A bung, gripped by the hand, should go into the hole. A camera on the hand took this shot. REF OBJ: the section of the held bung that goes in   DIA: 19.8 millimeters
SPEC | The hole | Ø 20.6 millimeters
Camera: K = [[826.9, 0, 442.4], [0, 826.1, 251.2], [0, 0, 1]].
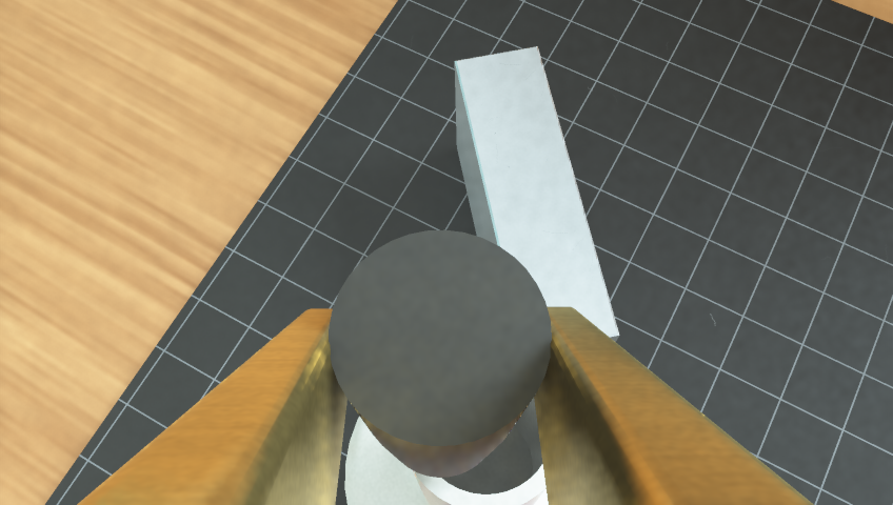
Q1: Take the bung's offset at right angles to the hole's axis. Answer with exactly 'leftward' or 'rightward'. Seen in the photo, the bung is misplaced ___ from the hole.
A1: leftward
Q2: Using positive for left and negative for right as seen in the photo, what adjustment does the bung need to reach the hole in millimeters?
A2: -6 mm
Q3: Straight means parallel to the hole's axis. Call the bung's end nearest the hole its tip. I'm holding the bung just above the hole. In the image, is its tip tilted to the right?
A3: No
